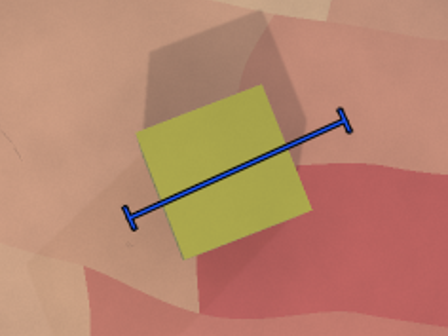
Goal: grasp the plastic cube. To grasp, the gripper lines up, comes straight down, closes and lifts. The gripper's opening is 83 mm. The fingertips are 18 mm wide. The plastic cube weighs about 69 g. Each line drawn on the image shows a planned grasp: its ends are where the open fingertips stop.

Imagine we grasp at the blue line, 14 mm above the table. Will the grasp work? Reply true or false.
true
